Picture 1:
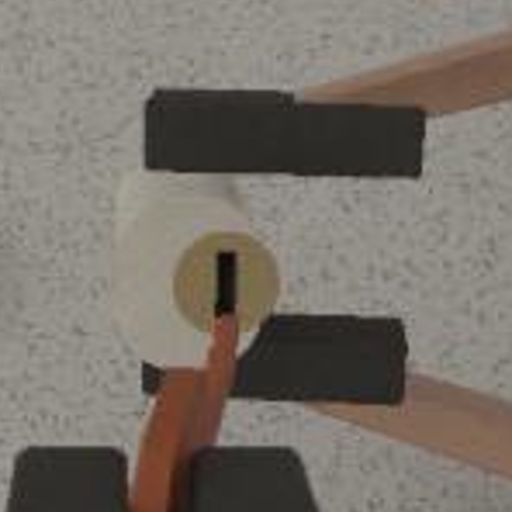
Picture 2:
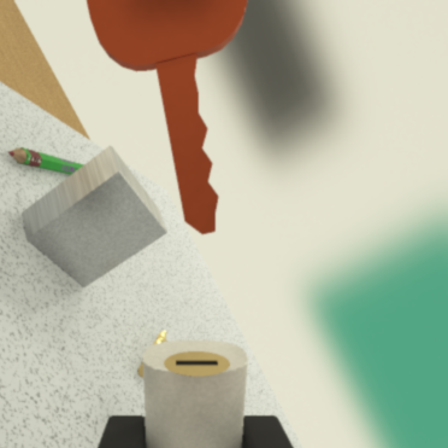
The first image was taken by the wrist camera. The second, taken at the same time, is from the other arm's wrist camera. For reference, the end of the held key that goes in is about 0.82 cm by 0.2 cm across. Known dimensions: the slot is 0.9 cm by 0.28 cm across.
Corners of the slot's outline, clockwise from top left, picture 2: (175, 360), (217, 360), (218, 365), (175, 365)
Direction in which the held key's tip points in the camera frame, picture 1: [0.16, -0.56, 0.81]
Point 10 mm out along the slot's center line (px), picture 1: (231, 304)

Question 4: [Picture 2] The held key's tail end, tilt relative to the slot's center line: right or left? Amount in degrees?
Left, 12.2 degrees

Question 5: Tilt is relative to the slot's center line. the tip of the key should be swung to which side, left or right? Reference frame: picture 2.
left
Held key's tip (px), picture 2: (208, 233)
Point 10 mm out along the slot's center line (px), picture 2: (197, 317)

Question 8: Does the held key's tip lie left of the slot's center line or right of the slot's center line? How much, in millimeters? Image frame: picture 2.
Right, 1.8 mm

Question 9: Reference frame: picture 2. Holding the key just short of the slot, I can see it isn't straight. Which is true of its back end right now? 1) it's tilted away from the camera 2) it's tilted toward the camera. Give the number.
1

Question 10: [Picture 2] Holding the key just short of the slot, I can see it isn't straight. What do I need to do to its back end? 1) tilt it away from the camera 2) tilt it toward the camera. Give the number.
2
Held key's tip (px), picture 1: (230, 324)
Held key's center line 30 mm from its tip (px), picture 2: (177, 51)
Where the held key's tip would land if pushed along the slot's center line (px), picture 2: (205, 360)
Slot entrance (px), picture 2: (196, 363)

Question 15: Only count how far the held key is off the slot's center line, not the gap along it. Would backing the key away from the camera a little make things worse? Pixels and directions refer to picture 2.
Yes
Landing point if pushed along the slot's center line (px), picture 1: (216, 270)
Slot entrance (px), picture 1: (226, 284)

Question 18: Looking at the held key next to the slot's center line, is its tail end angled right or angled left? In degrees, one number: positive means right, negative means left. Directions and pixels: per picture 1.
-11.4

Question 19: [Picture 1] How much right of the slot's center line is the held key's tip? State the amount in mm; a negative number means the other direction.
-1.4

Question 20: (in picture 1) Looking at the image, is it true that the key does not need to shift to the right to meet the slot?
No
